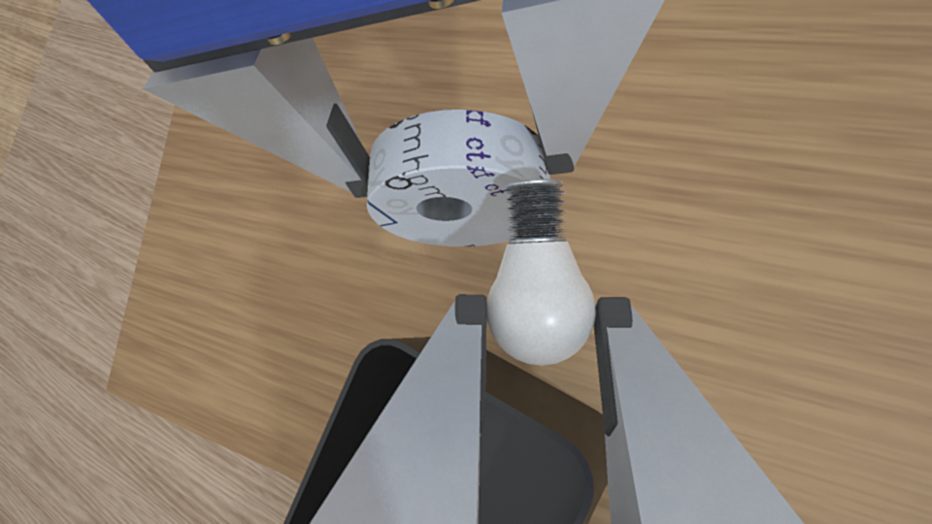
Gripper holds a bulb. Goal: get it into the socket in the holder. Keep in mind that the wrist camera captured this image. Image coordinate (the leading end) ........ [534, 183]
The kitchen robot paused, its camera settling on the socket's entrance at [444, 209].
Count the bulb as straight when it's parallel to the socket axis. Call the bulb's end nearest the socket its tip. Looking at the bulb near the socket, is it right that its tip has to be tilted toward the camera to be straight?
No
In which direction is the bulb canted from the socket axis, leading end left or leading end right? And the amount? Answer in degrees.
Left, 2 deg
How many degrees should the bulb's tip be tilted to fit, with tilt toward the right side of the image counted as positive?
2°
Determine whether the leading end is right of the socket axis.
Yes
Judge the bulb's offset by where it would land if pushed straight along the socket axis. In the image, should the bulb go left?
Yes
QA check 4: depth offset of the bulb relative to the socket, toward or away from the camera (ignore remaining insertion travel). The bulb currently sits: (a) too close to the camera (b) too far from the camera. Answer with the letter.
a
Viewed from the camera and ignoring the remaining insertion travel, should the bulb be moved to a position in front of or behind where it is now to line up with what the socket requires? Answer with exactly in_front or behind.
behind
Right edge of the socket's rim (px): [472, 209]
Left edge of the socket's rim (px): [416, 209]
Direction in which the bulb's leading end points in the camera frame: [-0.04, -1.00, -0.01]
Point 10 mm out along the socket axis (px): [443, 242]
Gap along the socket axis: 0.46 cm
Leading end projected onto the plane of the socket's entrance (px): [533, 165]
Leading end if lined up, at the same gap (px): [444, 224]
